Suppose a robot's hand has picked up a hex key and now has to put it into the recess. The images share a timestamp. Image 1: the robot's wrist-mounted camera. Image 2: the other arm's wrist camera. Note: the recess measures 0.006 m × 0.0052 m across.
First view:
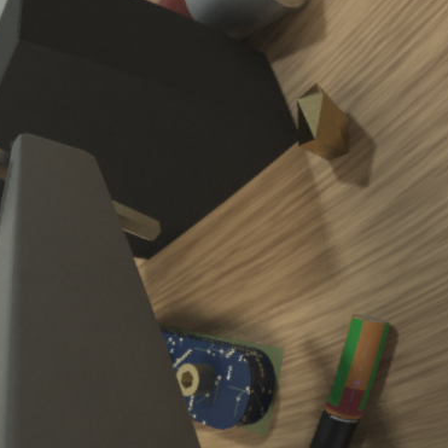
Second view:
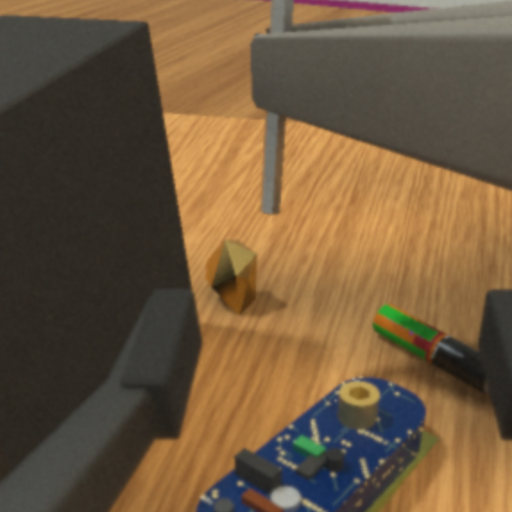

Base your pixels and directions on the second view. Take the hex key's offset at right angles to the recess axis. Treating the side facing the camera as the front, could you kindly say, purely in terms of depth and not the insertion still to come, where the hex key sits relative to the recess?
Behind it

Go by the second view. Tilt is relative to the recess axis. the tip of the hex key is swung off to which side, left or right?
left

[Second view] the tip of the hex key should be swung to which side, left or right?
right

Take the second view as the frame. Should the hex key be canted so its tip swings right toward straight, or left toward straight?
Right

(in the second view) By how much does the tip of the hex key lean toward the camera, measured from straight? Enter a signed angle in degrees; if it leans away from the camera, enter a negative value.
13°

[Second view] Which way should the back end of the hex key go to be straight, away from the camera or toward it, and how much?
Toward the camera, 13 degrees.

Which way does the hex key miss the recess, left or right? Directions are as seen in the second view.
left

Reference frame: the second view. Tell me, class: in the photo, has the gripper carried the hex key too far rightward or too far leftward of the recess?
It has carried it too far leftward.

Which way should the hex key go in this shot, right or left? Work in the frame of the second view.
It should go right.
